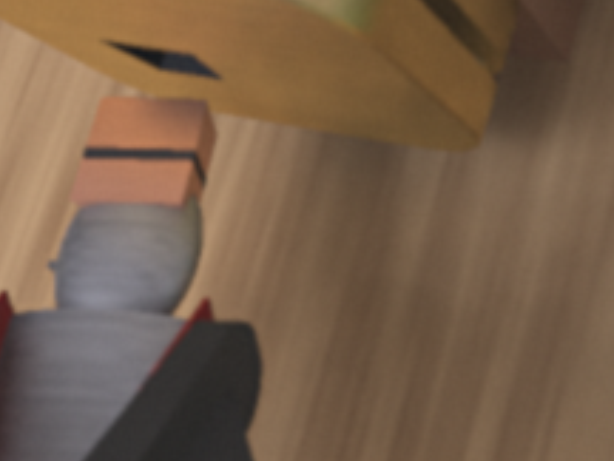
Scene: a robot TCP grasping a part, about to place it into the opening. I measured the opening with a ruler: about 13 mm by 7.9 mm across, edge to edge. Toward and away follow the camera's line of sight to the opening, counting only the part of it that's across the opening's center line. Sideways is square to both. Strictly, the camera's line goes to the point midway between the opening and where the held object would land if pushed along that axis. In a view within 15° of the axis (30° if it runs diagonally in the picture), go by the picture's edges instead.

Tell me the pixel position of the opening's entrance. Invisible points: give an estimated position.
(168, 61)
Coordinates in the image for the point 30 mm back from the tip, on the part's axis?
(99, 367)
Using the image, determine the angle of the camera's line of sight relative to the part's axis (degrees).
64°
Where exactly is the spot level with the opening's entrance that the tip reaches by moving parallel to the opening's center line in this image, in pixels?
(181, 77)
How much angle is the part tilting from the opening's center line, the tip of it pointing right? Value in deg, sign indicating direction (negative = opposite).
-4
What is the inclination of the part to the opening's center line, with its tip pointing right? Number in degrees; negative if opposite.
-4
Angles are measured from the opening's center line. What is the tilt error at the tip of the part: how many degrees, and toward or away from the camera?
16° away from the camera
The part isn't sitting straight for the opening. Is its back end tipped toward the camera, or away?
Toward
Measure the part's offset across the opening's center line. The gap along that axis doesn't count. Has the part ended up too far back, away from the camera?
Yes
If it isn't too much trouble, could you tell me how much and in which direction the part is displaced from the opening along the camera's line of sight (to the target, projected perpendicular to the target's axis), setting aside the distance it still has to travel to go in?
5.8 mm away from the camera
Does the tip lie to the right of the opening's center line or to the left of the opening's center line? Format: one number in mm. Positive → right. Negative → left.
1.8
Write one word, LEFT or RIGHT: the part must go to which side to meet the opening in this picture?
LEFT
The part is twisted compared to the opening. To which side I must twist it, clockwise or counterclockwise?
Counterclockwise
